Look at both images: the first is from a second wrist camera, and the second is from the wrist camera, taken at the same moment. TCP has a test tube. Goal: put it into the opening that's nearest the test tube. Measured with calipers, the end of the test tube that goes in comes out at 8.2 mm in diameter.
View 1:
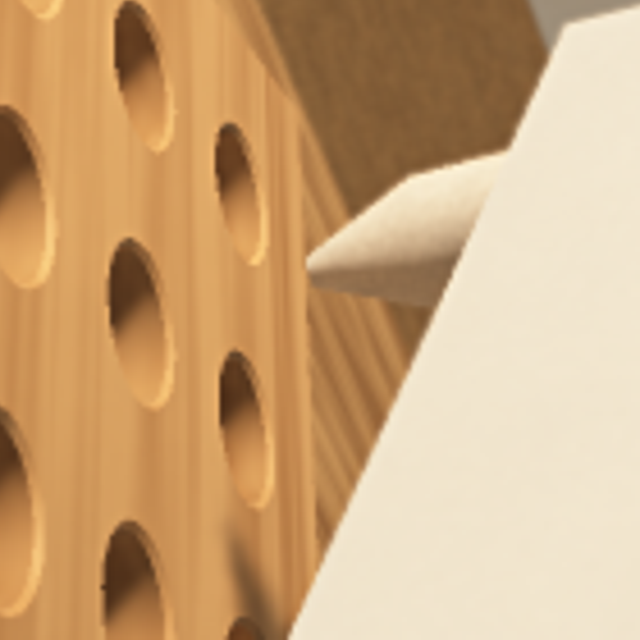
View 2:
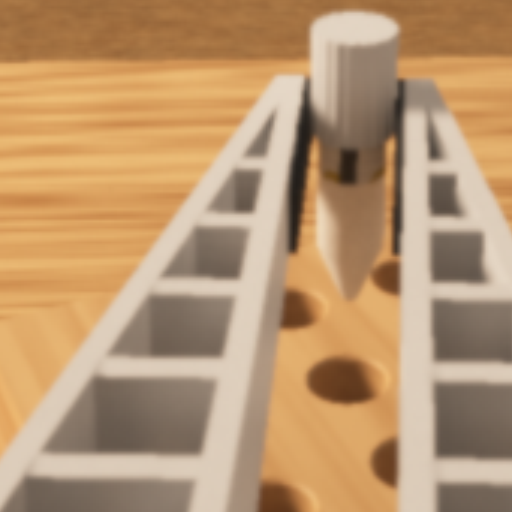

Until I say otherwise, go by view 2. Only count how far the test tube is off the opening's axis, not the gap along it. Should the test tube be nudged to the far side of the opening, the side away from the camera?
No
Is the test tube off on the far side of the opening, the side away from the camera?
Yes
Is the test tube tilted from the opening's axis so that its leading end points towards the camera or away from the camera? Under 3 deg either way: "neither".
neither
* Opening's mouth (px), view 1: (142, 322)
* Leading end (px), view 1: (312, 271)
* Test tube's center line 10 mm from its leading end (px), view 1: (463, 231)
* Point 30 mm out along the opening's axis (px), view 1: (596, 203)
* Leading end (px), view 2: (349, 296)
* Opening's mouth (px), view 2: (347, 378)
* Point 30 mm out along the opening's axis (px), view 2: (351, 161)
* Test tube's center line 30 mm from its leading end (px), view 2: (354, 72)
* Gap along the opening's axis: 11.2 mm
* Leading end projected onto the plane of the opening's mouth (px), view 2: (348, 375)
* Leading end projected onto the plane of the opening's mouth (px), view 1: (145, 315)
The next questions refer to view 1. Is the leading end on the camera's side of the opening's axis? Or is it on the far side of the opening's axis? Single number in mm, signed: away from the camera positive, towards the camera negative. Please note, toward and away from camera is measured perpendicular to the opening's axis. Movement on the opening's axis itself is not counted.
+0.7
